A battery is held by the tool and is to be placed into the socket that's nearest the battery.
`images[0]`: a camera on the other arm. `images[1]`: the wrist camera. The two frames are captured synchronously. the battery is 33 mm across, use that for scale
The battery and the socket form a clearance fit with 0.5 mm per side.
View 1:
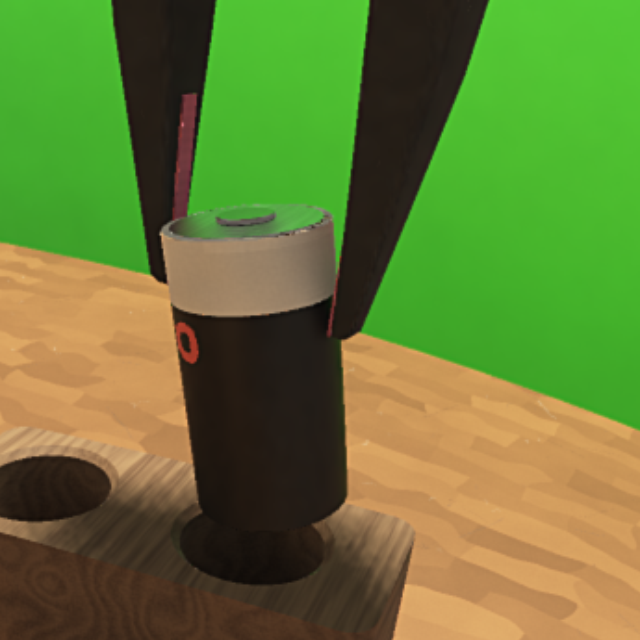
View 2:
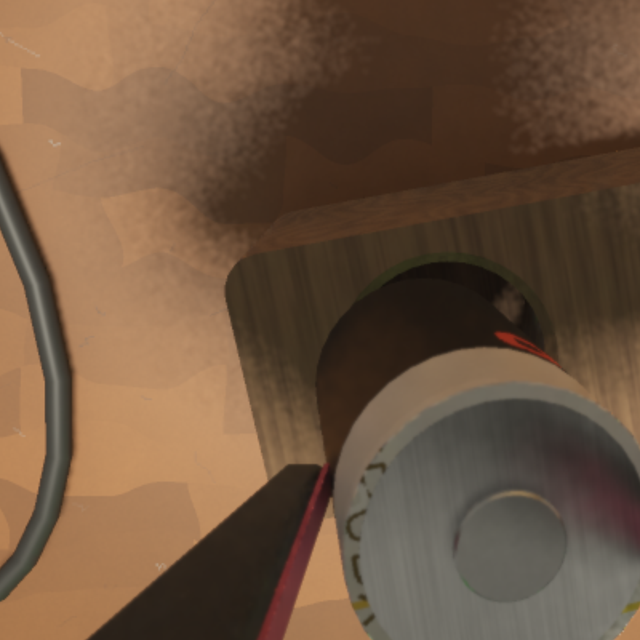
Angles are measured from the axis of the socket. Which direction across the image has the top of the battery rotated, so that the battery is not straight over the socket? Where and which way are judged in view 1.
Left
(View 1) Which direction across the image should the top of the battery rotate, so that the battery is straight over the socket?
Right
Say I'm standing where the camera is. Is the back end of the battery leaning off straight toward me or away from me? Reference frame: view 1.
Away
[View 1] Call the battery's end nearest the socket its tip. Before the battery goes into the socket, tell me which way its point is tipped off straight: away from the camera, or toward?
Toward
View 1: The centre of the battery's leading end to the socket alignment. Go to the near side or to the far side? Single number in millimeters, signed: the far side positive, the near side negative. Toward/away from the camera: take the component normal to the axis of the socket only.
+2.9
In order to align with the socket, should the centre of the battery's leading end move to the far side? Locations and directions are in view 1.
yes
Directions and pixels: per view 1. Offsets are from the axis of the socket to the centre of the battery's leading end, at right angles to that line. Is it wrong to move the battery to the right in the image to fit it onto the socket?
Yes
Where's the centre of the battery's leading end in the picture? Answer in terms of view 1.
(272, 494)
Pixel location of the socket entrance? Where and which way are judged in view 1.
(253, 535)
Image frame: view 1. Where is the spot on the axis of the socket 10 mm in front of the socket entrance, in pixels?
(256, 498)
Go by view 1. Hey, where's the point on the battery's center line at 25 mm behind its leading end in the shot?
(263, 389)
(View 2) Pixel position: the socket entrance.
(447, 360)
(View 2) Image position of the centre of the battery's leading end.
(421, 380)
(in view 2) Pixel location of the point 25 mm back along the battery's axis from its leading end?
(447, 430)
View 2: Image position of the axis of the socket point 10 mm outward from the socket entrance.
(448, 379)
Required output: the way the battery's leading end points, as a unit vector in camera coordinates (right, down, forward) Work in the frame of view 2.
[-0.20, -0.13, 0.97]
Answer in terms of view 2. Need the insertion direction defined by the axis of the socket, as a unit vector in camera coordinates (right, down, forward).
[-0.05, -0.18, 0.98]
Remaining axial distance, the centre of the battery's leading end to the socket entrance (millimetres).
13.3 mm
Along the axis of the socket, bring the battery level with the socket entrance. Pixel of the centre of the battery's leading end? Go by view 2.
(421, 356)
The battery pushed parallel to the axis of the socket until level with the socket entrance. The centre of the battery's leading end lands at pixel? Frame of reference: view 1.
(268, 544)
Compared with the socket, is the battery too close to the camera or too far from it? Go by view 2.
Too close
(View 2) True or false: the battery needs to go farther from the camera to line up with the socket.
True
